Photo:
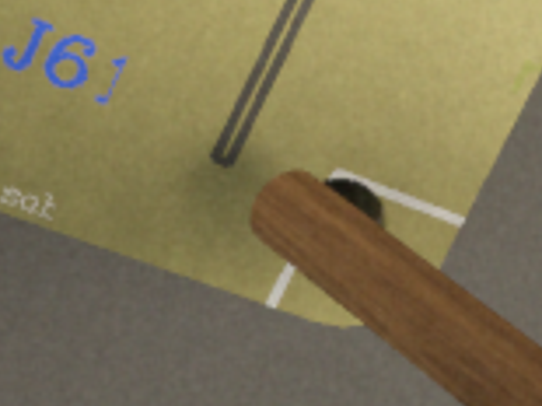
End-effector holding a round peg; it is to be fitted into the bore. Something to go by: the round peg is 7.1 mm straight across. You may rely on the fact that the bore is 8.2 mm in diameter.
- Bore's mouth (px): [339, 220]
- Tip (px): [285, 206]
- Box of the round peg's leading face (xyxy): [249, 169, 319, 242]
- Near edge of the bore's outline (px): [333, 180]
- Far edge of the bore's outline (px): [344, 260]
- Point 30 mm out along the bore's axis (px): [366, 375]

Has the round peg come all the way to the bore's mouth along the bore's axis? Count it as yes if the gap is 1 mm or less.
No
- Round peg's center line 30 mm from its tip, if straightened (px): [302, 373]
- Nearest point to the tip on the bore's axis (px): [346, 259]
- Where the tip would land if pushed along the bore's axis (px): [281, 169]

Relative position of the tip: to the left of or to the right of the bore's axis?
Left

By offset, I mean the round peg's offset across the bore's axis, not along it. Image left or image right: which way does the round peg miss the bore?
Image left

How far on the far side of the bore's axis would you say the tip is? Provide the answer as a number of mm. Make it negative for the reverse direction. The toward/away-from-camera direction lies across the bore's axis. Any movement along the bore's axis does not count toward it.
-5.9

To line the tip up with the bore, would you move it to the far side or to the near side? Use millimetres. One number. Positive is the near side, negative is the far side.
-5.9

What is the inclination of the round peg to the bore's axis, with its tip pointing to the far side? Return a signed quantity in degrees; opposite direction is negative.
-15

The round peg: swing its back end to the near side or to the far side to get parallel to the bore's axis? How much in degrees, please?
Near side, 15 degrees

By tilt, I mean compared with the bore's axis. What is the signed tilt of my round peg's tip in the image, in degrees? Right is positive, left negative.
-30°

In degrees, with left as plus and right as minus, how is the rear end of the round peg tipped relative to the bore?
-30°
